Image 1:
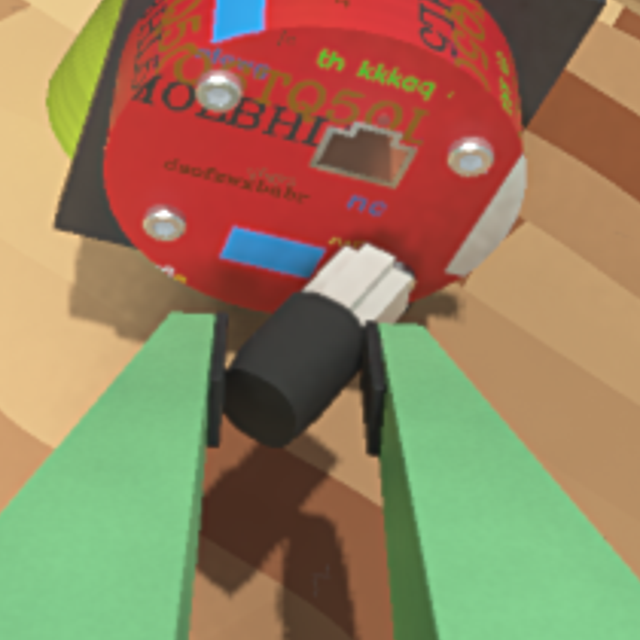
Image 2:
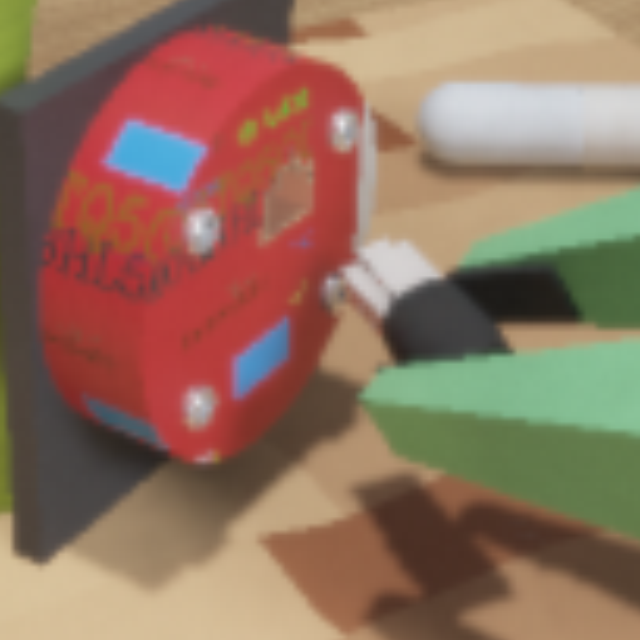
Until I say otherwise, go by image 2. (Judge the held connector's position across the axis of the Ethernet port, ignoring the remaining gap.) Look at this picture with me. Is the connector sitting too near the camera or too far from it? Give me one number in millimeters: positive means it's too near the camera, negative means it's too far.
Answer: -11.5 mm
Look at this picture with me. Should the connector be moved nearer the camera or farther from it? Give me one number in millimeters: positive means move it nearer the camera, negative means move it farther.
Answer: +11.5 mm
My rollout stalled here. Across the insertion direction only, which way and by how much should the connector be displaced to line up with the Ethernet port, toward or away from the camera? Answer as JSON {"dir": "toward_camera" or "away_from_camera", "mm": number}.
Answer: {"dir": "toward_camera", "mm": 11.5}
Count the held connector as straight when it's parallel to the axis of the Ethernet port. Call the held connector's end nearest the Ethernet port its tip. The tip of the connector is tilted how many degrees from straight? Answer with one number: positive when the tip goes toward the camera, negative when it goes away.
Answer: -27.0°
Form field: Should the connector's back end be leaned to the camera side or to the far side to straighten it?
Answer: The back end should be leaned 27.0° to the far side.
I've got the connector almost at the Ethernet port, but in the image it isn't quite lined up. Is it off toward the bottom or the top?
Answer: bottom
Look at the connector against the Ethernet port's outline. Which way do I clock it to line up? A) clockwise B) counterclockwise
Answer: A
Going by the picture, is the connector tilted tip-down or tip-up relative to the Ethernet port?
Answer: tip-up
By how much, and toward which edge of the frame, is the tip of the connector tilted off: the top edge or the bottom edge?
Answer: 17.2° toward the top edge
